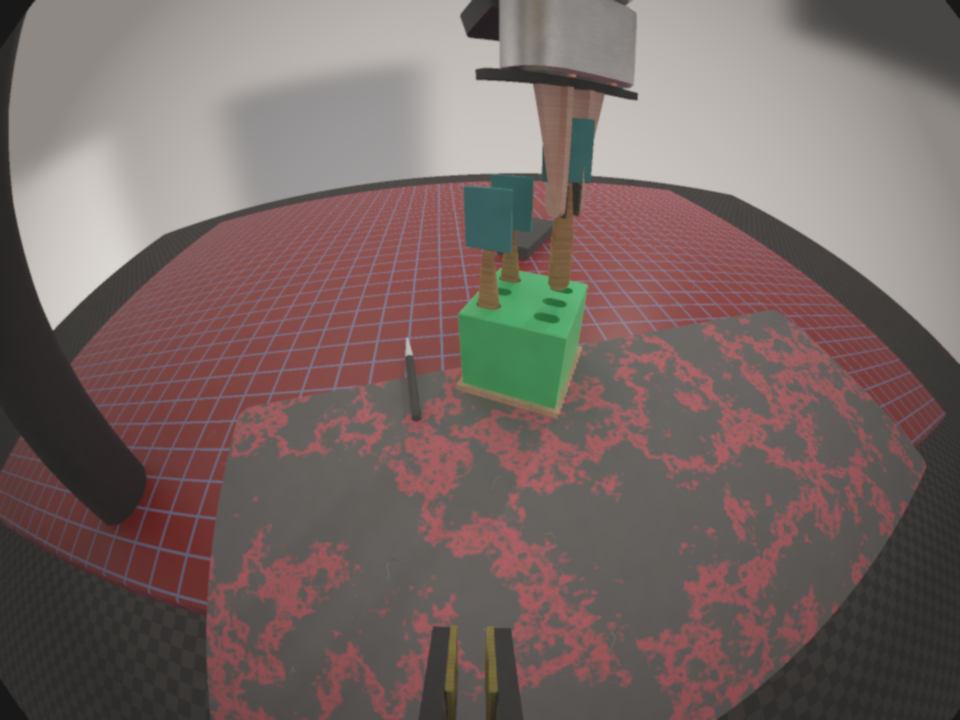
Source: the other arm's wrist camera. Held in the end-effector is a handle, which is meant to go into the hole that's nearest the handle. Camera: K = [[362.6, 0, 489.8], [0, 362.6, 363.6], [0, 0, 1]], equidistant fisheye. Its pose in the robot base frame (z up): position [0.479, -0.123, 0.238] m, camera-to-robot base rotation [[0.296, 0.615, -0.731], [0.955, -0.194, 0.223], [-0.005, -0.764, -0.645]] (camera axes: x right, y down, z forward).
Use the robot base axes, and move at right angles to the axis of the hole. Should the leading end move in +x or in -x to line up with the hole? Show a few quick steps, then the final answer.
Move right ≈ -1.3 mm, along [0.48, 0.88, 0.00]
Move away from the camera ≈ -5.2 mm, along [-0.88, 0.48, 0.00]
x: -1.3 × 0.48 + -5.2 × -0.88 = 4.0 mm
=> +x
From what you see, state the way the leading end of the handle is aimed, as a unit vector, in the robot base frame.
[-0.04, 0.03, -1.00]
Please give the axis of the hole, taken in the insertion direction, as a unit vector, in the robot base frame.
[0.00, 0.00, -1.00]
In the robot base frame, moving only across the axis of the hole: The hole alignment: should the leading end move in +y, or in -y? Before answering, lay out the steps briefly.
Move right ≈ -1.3 mm, along [0.48, 0.88, 0.00]
Move away from the camera ≈ -5.2 mm, along [-0.88, 0.48, 0.00]
y: -1.3 × 0.88 + -5.2 × 0.48 = -3.6 mm
=> -y
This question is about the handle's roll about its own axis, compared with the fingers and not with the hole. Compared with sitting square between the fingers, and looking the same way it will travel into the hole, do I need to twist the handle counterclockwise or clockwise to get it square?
counterclockwise
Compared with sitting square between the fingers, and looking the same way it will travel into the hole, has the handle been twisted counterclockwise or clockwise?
clockwise
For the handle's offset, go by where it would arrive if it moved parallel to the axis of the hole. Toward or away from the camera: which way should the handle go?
Toward the camera
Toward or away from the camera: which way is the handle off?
Away from the camera
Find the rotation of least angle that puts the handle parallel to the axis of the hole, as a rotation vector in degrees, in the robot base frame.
[-2, -2, 0]
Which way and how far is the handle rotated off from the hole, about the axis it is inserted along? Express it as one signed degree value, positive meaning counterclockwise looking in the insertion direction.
+28°
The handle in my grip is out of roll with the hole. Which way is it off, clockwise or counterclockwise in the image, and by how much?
Counterclockwise, by 28°.
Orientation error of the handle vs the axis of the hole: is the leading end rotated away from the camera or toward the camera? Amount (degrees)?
Away, 3°
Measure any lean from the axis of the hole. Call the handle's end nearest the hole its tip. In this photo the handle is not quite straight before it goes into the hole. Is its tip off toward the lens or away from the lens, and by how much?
Away from the lens, 3°
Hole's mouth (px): (554, 302)
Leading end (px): (558, 288)
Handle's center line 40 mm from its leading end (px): (562, 235)
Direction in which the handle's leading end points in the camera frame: [0.03, 0.73, 0.68]
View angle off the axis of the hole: 60°
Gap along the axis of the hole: 8.4 mm
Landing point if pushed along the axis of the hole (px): (557, 299)
